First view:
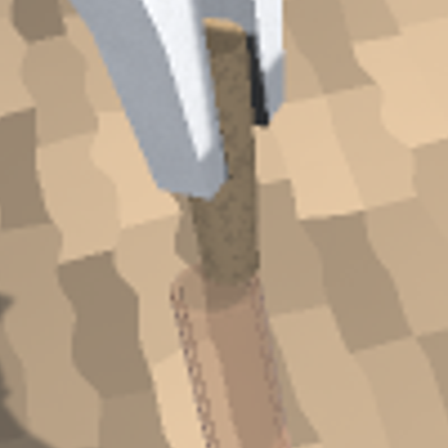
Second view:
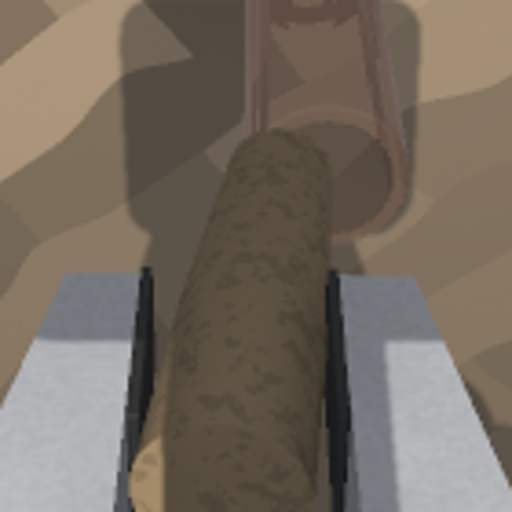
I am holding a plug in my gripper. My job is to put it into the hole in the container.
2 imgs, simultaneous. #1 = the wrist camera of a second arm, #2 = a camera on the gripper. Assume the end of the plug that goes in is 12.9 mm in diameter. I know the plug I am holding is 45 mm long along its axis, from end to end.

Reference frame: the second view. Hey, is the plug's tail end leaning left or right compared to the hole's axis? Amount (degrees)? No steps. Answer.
left, 6°
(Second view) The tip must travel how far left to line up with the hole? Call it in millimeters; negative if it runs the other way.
-5
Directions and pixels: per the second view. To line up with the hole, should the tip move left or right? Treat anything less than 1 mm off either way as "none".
right
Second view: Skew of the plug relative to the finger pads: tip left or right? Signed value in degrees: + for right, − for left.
+6
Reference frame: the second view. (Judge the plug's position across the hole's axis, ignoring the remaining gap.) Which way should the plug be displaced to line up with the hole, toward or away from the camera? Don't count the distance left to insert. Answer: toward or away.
away
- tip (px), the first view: (231, 268)
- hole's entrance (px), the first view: (215, 286)
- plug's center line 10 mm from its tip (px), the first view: (226, 221)
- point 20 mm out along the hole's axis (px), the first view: (196, 199)
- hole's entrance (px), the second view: (326, 179)
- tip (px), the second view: (279, 173)
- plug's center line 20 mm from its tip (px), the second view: (258, 291)
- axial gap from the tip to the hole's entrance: 1 mm
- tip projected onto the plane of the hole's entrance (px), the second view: (279, 169)
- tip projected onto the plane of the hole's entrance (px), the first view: (232, 271)
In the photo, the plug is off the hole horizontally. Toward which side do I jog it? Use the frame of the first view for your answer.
The left side
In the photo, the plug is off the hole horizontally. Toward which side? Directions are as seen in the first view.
The right side
